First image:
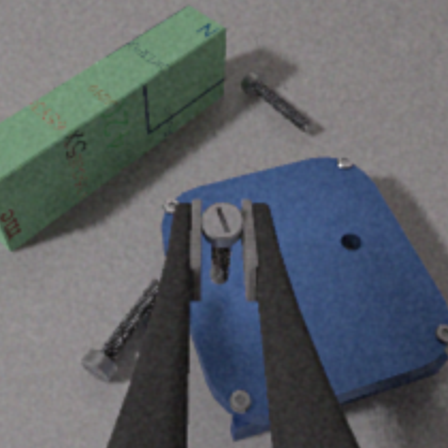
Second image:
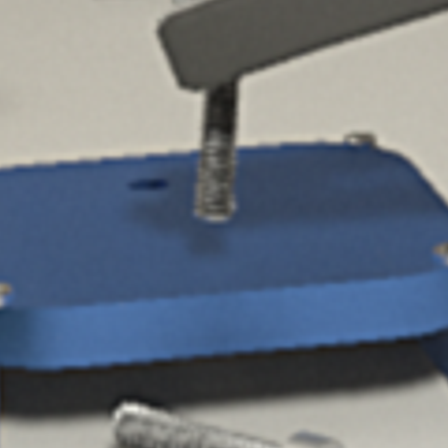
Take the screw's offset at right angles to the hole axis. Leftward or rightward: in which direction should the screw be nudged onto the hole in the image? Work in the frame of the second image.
Leftward
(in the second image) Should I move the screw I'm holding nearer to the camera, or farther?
I should move it farther.
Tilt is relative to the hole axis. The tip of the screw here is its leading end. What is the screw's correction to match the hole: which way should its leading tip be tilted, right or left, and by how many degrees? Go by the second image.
Right, 6 degrees
